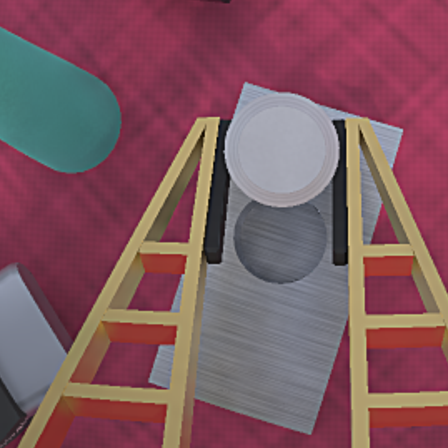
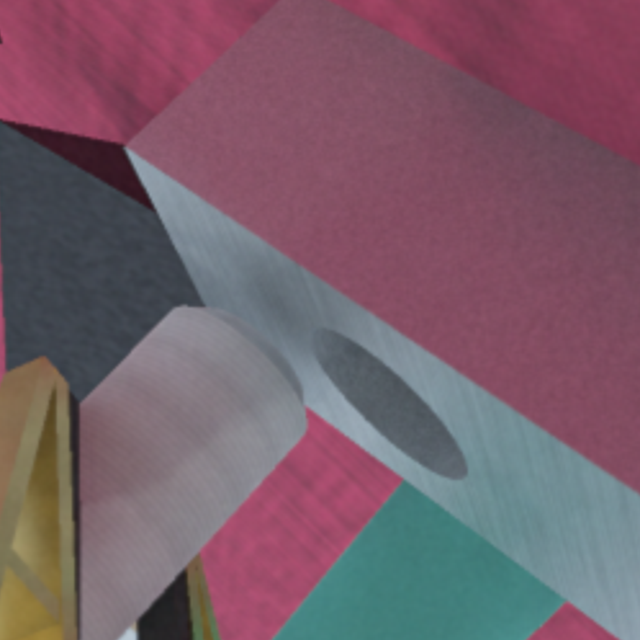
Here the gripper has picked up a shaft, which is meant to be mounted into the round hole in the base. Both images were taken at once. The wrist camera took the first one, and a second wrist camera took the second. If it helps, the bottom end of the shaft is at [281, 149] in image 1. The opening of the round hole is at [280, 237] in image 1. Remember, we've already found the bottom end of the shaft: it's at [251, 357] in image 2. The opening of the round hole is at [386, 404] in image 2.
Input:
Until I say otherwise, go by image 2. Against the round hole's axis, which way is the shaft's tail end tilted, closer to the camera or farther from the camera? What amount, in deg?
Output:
Closer, 8°
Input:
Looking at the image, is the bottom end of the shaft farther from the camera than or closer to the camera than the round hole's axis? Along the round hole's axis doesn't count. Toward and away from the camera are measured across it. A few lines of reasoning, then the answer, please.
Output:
Tip at [251, 357], round hole at [386, 404]
Gap along the axis ≈ 2.4 mm
Pushed straight in, it lands at [270, 338]
Its miss has a component of 35.0 px farther from the camera
Scale that way ≈ 2.99 px/mm
Offset = 35.0 / 2.99 = 11.7 mm
Answer: Farther
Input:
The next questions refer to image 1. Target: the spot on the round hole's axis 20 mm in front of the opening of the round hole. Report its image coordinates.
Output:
[272, 235]
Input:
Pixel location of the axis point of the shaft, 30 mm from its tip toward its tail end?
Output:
[281, 149]
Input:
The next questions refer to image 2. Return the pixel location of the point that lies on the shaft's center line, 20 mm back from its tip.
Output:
[98, 520]
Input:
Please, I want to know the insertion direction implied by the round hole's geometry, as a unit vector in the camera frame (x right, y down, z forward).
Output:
[0.71, -0.68, 0.20]
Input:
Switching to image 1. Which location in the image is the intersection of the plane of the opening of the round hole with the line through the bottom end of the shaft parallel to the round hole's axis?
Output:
[282, 150]
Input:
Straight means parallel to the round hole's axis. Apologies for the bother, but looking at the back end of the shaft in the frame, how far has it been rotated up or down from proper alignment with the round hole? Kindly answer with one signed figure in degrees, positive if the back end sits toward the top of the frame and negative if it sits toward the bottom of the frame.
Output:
-7°
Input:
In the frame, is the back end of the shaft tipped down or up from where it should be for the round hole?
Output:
down
